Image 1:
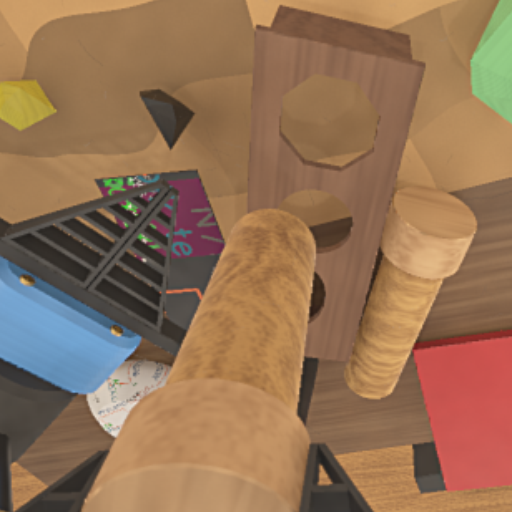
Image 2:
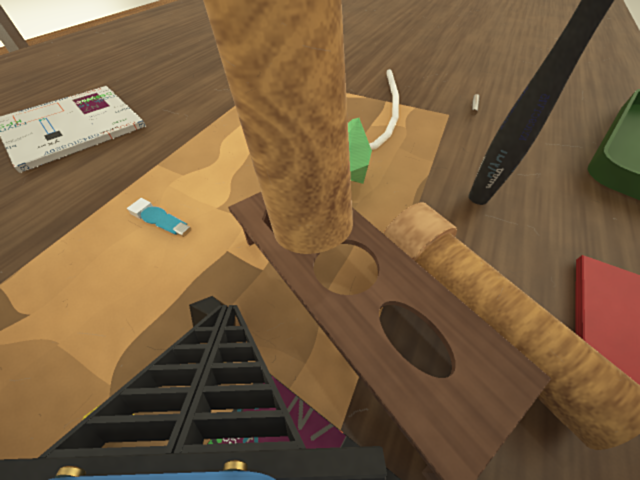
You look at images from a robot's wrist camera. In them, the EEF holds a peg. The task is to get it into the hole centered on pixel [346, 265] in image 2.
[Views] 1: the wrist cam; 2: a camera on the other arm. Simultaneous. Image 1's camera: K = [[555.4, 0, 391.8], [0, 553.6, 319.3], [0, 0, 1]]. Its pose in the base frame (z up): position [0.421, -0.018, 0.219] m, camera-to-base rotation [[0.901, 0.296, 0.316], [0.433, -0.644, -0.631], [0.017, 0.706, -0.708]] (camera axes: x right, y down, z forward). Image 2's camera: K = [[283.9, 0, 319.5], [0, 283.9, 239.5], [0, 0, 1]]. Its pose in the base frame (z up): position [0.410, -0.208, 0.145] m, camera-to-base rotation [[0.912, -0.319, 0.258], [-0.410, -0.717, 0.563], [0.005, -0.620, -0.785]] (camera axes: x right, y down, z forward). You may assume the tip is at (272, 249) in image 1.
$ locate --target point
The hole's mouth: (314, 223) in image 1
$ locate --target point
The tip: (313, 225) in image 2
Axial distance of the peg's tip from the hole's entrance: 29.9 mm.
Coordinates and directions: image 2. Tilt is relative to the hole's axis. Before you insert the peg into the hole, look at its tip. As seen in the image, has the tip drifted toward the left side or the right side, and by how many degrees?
The right side, 8 degrees

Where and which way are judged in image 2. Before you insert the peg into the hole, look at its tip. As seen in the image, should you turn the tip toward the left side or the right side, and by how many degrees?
The left side, 8 degrees

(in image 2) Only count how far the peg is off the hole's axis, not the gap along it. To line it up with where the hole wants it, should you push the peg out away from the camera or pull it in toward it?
Push out

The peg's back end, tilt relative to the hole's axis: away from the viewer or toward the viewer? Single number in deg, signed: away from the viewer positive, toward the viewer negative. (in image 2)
9

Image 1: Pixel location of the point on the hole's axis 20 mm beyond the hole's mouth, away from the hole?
(310, 254)

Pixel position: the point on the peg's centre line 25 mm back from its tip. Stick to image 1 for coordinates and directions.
(263, 285)

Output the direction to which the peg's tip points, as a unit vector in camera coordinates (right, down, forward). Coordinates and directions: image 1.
[-0.06, -0.55, 0.83]

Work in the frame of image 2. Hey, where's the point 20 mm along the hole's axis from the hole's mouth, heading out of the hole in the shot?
(349, 238)

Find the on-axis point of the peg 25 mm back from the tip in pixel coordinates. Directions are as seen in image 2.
(302, 165)

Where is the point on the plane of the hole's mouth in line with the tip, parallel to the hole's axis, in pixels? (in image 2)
(314, 268)

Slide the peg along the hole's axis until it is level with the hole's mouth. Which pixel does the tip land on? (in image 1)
(283, 201)

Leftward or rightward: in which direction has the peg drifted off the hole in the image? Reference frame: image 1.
Leftward
